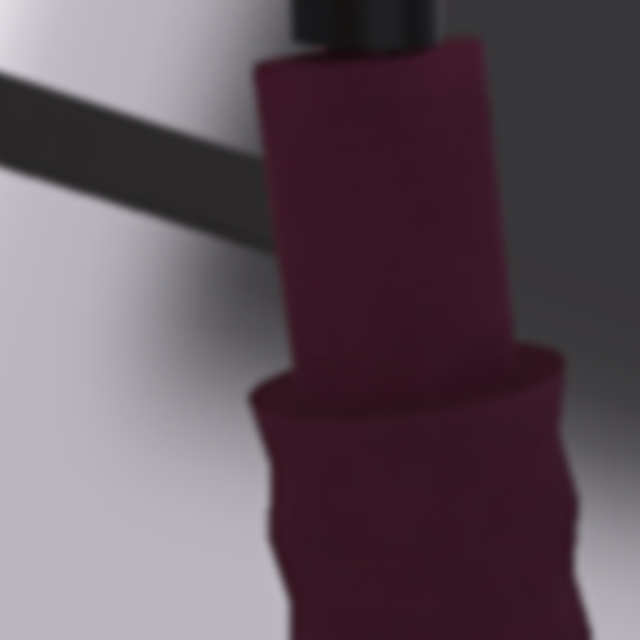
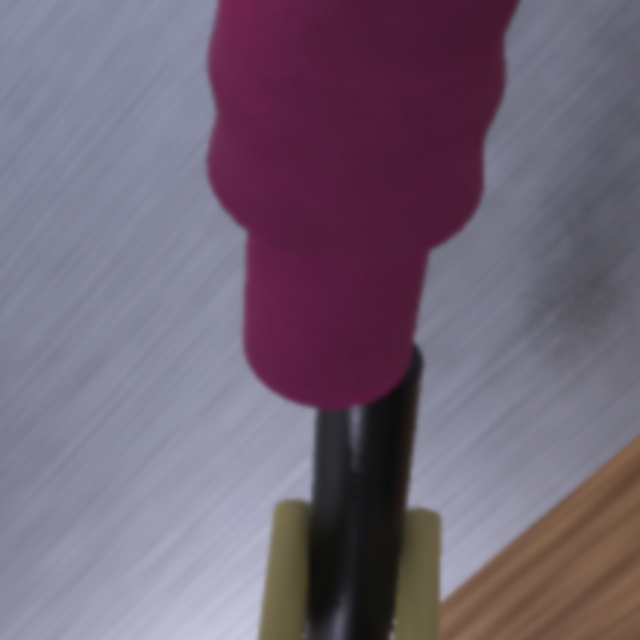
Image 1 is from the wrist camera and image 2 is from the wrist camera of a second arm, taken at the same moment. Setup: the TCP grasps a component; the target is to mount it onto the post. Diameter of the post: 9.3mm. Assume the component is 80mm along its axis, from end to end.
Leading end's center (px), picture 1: (366, 49)
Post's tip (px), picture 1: (365, 40)
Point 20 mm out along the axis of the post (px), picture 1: (369, 355)
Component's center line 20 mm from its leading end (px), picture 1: (404, 356)
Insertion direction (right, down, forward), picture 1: [0.01, -0.95, -0.30]
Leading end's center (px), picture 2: (327, 343)
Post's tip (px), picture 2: (370, 359)
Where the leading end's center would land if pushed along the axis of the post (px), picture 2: (326, 352)
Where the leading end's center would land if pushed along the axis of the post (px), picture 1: (366, 33)

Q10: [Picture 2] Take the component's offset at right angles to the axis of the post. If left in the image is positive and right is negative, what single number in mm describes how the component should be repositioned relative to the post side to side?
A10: -4 mm

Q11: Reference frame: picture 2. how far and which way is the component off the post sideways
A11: 4 mm left

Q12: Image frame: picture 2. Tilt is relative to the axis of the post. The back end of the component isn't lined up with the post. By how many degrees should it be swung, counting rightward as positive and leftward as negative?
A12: -2.2°

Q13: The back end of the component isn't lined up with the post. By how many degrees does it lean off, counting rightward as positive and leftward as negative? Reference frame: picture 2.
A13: +2.2°

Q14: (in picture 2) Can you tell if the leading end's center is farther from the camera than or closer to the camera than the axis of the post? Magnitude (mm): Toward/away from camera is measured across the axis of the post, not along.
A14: 1 mm farther

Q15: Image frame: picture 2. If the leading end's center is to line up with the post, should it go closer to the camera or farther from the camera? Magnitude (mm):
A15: 1 mm closer

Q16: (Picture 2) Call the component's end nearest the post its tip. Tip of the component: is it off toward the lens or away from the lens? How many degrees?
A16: Away from the lens, 6.8°

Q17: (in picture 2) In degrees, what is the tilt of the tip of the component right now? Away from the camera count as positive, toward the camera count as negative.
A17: +6.8°

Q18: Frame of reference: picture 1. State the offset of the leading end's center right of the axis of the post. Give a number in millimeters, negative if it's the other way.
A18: 0
